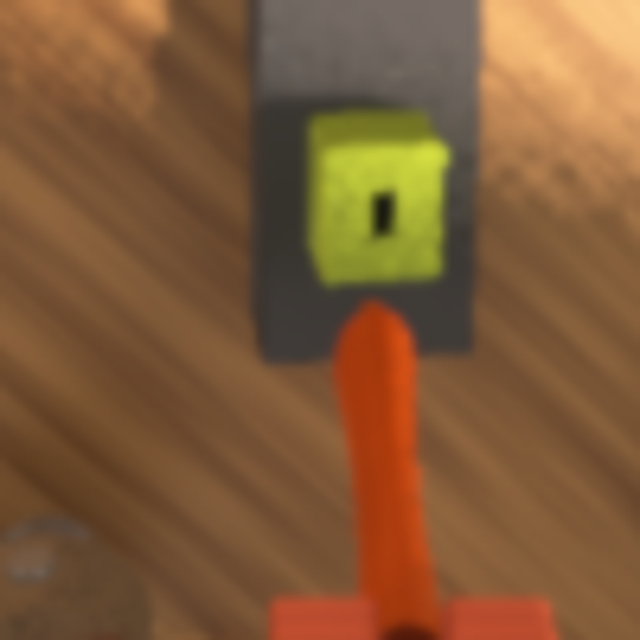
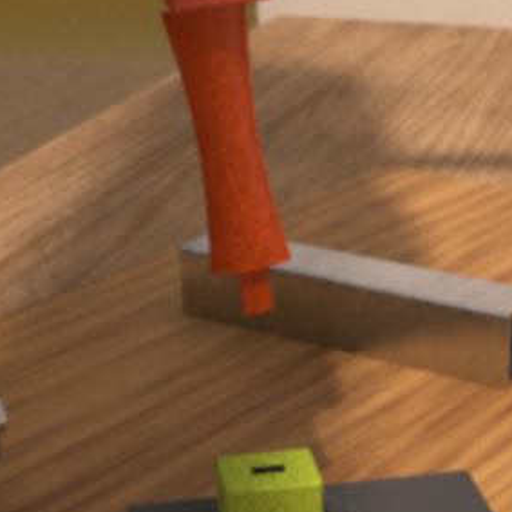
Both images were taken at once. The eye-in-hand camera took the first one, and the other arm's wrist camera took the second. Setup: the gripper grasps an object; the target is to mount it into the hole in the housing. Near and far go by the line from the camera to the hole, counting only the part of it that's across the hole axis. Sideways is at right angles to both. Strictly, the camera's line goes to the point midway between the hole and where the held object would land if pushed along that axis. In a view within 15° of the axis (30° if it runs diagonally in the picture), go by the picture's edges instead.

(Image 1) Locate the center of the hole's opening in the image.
(382, 214)

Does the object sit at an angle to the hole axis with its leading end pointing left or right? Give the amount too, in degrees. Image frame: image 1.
Right, 8°

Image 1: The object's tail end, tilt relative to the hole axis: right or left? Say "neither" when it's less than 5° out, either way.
Left

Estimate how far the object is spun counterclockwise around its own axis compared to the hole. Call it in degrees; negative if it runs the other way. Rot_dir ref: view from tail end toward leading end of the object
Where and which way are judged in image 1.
0

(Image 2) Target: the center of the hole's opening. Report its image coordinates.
(268, 469)

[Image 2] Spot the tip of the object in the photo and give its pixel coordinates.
(259, 310)

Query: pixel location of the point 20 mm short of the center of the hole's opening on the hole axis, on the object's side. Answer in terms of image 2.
(264, 366)

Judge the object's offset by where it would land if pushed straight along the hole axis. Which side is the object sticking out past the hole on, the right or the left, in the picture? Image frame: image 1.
left

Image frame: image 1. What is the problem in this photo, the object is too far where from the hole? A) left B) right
A

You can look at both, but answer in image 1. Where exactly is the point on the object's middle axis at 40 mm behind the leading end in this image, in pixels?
(395, 587)

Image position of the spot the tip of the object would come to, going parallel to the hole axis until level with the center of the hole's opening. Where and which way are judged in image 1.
(331, 214)

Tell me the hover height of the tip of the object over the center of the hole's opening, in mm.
28.0 mm

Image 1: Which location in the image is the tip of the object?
(370, 321)

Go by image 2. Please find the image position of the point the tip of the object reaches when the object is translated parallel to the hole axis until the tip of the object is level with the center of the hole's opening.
(264, 454)

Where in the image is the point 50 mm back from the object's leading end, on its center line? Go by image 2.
(206, 19)

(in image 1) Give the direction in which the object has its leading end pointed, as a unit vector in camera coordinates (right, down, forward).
[0.00, -0.41, 0.91]

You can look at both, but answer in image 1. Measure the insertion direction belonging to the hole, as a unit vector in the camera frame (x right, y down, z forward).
[-0.11, -0.29, 0.95]

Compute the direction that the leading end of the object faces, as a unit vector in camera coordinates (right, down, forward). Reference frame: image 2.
[0.13, 0.93, 0.35]

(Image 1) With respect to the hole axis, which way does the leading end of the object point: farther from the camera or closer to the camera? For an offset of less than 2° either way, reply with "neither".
Closer

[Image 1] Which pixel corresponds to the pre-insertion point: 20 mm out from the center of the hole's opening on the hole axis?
(413, 288)

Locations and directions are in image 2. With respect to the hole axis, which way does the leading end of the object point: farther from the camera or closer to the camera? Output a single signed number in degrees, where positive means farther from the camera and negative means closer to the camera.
-5

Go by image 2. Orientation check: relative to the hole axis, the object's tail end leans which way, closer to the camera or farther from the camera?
Farther
